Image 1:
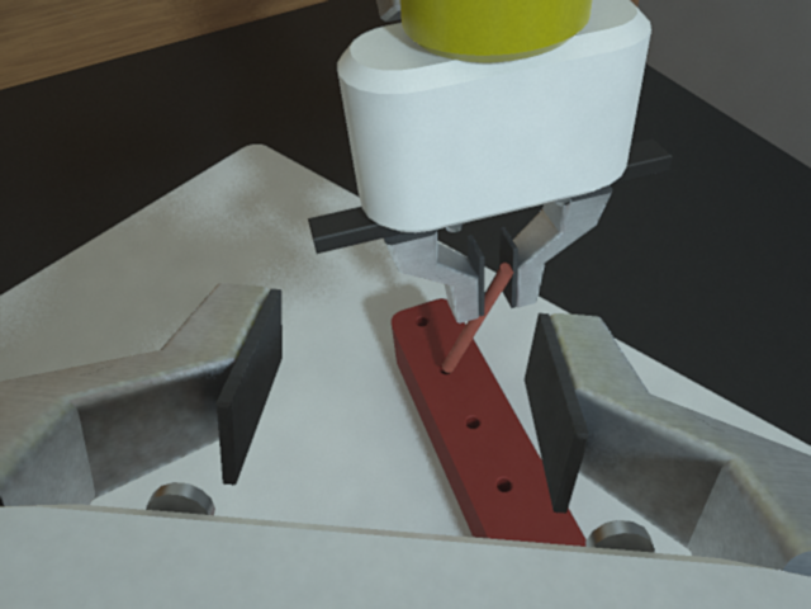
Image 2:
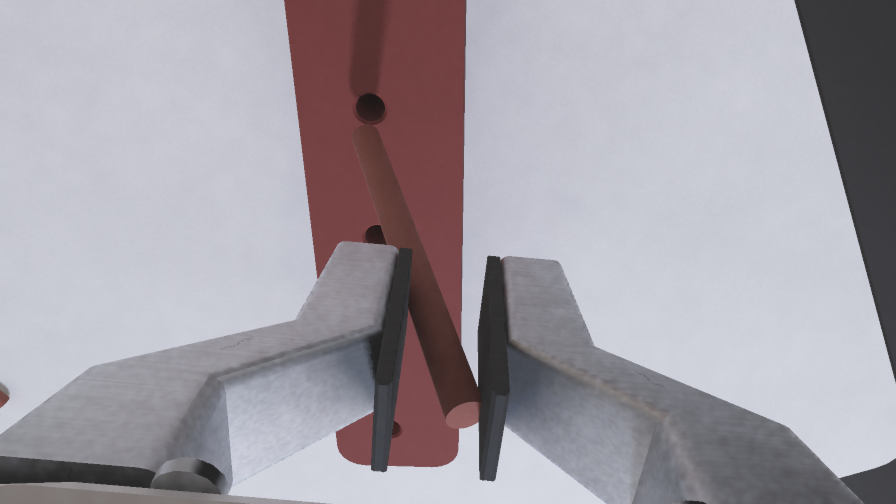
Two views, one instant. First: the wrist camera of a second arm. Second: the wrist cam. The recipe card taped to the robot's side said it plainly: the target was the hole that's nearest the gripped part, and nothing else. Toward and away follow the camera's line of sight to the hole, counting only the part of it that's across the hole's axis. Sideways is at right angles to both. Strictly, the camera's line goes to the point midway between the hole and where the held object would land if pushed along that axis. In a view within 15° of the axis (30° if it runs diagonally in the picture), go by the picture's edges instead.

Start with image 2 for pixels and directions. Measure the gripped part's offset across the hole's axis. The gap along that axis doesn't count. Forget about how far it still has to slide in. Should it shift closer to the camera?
Yes
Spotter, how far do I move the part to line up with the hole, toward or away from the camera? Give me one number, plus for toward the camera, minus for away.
+3 mm
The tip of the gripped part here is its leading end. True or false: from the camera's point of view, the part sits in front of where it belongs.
False
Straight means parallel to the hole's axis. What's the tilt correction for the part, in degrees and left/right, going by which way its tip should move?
20° right
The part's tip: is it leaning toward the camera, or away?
toward
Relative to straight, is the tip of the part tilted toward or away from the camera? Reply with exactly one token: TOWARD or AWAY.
TOWARD
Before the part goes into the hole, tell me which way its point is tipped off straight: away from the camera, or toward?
Toward
